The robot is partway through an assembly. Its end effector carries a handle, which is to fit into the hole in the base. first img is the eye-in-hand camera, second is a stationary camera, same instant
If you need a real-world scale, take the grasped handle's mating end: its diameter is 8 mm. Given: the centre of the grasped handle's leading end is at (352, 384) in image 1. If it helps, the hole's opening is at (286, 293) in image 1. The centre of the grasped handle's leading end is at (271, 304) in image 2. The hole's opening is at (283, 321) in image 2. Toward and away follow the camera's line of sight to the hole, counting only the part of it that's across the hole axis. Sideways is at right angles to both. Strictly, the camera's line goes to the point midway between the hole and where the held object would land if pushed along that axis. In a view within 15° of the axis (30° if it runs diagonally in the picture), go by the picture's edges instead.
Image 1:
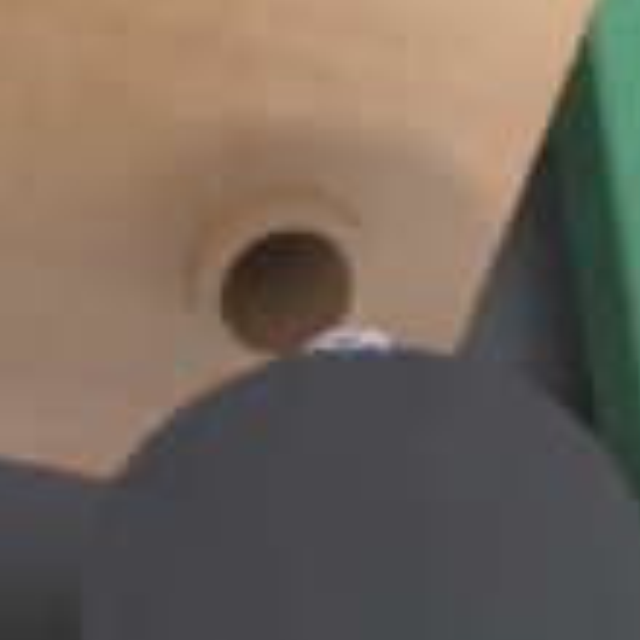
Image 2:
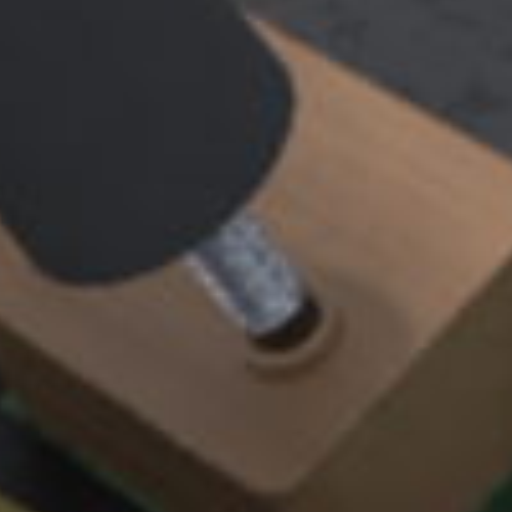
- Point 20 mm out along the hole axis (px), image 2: (221, 205)
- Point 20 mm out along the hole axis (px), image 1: (368, 468)
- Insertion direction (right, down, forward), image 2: [0.26, 0.71, 0.65]
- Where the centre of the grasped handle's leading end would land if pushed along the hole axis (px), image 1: (324, 326)

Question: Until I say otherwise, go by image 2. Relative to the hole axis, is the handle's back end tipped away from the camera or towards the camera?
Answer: Away

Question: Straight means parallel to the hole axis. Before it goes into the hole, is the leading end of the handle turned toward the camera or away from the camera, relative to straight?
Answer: toward
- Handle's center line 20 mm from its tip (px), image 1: (364, 571)
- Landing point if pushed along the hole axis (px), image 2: (293, 343)
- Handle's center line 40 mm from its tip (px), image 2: (69, 51)

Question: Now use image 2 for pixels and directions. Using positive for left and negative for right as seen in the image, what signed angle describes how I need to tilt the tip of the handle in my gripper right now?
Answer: 8°

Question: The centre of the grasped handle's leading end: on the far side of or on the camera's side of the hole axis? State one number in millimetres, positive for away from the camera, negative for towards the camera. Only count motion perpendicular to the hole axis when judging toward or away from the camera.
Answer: -3.4
